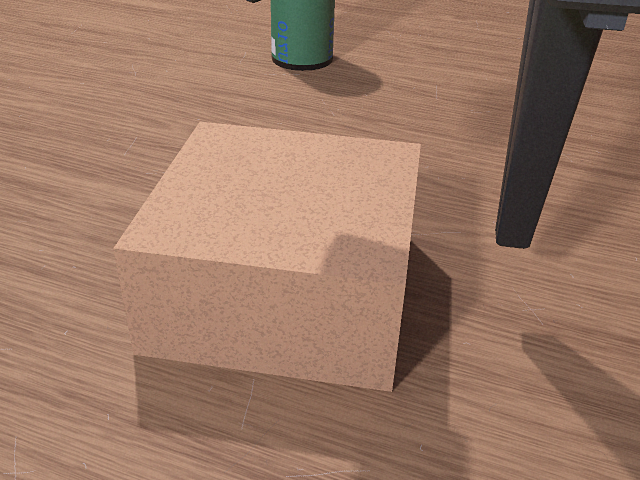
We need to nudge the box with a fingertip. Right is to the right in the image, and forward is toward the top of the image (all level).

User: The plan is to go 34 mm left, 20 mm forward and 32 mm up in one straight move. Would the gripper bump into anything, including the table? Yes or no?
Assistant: No
